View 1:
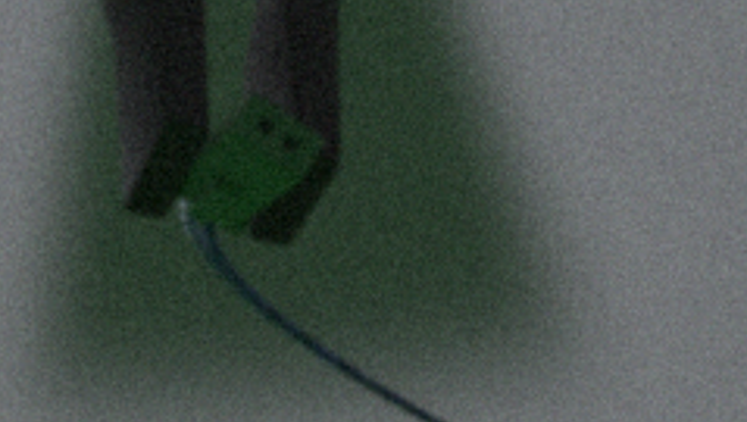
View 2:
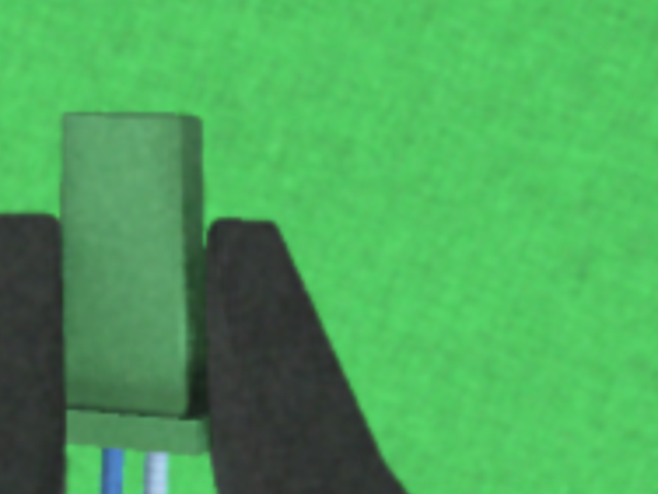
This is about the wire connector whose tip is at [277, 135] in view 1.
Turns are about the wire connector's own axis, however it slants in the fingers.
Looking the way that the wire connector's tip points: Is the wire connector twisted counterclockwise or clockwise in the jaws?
Counterclockwise

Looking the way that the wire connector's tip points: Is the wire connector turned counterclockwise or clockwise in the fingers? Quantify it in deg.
23° counterclockwise

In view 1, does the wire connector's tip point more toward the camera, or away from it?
Toward

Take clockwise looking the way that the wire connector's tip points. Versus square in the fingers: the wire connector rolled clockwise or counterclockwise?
Counterclockwise
